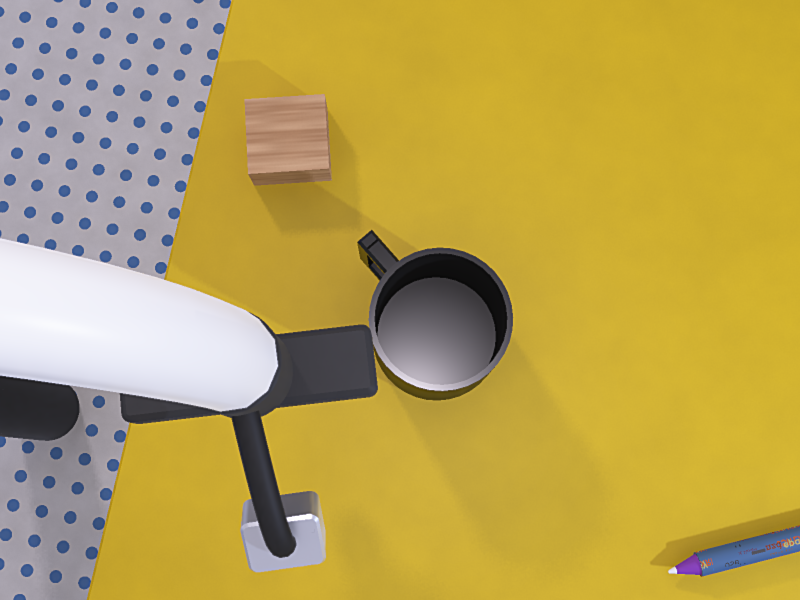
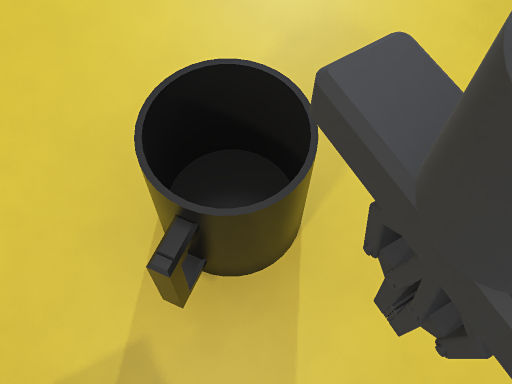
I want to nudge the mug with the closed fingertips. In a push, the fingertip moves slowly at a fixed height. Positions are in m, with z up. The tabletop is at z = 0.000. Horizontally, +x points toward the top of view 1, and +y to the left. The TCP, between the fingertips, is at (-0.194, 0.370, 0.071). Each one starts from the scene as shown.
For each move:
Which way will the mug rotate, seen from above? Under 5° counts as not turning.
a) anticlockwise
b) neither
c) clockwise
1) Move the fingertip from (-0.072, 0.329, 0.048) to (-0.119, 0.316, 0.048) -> a
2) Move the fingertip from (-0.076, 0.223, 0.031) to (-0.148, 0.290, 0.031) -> a
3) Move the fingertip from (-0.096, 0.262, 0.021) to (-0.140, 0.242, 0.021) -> c
